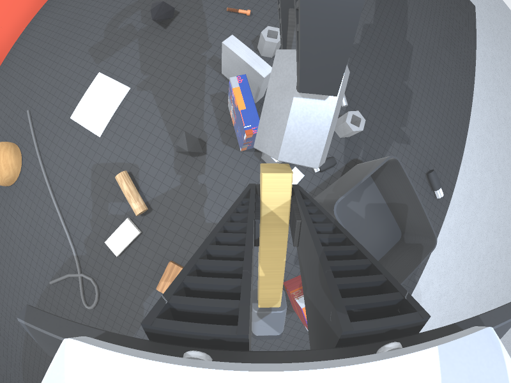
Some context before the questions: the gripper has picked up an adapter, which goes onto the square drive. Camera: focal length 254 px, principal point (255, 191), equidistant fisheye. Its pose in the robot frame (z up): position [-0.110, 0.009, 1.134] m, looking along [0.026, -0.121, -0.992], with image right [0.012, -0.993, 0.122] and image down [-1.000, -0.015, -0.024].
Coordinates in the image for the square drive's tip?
(276, 168)
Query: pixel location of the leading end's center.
(290, 155)
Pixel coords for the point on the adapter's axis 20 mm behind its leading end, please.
(303, 105)
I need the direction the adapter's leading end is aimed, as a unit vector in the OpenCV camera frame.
[-0.22, 0.90, 0.37]
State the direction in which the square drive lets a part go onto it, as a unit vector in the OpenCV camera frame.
[-0.01, 0.91, 0.40]
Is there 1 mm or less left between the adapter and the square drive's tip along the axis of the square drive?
no
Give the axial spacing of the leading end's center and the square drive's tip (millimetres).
7.5 mm
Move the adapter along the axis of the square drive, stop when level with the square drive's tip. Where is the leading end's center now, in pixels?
(289, 173)
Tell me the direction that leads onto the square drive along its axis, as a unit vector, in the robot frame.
[-0.90, -0.05, -0.43]
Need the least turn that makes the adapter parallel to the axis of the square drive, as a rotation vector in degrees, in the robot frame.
[-5, 0, 11]
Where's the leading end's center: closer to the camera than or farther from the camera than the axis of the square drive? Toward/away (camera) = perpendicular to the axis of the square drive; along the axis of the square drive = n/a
closer
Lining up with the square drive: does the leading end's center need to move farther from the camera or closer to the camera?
farther
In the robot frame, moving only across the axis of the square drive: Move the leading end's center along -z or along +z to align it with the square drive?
-z
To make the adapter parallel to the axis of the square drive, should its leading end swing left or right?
right
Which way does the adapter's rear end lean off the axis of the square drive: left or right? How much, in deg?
right, 12 degrees
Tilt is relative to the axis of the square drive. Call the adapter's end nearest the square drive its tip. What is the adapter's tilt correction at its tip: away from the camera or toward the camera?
The tip needs 3° away from the camera.
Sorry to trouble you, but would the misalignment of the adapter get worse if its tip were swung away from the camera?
No
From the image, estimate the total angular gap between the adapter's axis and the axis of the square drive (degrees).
12 degrees
